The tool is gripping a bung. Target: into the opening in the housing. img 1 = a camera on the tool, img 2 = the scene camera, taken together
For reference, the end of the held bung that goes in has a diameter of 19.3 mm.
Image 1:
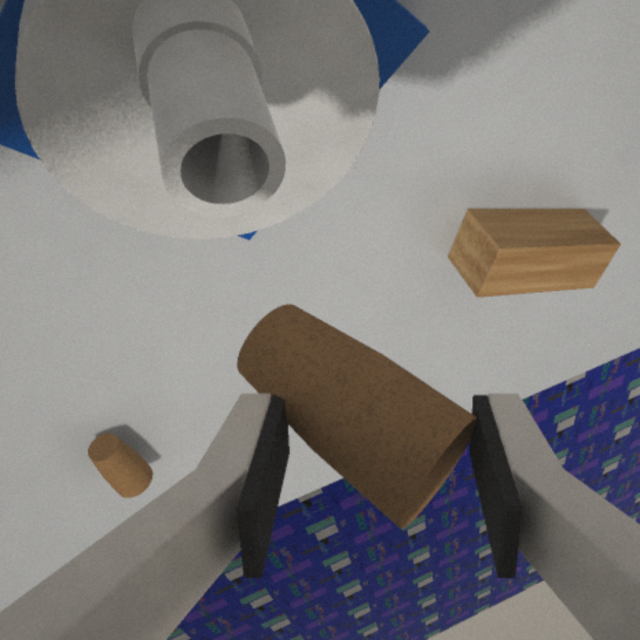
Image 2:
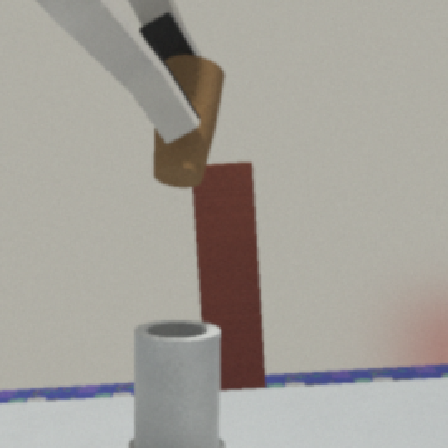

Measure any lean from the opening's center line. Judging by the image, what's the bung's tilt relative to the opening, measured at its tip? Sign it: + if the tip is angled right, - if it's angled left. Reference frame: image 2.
-7°
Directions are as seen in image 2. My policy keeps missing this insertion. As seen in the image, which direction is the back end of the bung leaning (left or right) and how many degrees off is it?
Right, 7 degrees
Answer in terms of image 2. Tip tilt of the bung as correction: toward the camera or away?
As correction, the tip should be tilted 32° away from the camera.
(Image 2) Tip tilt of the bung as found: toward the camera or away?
As found, the tip is tilted 32° toward the camera.
